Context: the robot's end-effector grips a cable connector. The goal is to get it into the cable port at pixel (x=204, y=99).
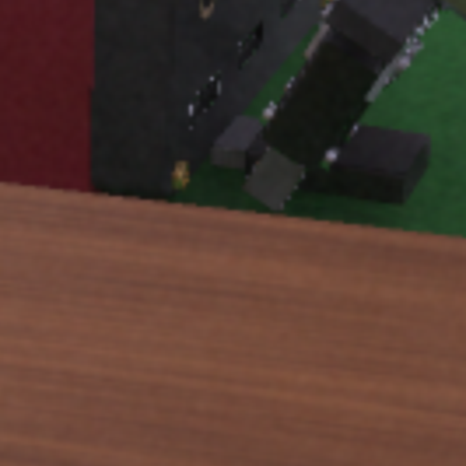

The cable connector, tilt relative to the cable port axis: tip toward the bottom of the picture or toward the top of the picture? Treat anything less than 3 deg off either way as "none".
none
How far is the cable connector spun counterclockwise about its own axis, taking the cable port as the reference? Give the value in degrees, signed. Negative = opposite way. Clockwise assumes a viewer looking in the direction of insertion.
0
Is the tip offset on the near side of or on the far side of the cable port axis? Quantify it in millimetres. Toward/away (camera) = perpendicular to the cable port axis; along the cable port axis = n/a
Can't tell exactly from this view: somewhere between 3.0 mm to the far side and 15.0 mm to the far side. A closer look or another angle would help.
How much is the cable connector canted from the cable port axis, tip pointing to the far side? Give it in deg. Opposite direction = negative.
0
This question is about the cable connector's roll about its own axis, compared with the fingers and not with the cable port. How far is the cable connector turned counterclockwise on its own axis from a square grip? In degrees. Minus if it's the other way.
1
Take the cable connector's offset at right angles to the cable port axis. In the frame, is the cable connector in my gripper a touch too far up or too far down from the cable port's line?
down
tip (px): (224, 139)
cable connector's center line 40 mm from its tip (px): (412, 169)
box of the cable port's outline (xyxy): [191, 72, 218, 126]
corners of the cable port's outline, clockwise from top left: (218, 72), (217, 95), (191, 126), (191, 103)
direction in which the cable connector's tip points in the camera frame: [-0.95, -0.16, 0.26]
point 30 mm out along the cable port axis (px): (346, 119)
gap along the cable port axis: 3.6 mm
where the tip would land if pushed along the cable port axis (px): (207, 137)
